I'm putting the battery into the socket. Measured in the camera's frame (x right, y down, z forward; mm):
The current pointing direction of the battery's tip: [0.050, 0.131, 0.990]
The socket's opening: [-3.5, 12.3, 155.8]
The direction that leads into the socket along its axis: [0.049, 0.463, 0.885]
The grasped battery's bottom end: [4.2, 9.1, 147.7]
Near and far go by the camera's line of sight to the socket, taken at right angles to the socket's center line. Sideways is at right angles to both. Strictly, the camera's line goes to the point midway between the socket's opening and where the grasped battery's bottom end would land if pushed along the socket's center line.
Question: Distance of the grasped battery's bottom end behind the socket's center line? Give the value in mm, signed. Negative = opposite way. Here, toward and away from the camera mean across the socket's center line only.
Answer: -1.8

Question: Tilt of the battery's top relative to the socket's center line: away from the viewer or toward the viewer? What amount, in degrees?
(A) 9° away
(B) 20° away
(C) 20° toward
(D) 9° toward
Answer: C

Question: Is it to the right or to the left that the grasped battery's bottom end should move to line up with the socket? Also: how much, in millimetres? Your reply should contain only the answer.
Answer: 8.0 mm left

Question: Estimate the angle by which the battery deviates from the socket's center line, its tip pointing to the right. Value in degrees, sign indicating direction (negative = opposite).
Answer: 2
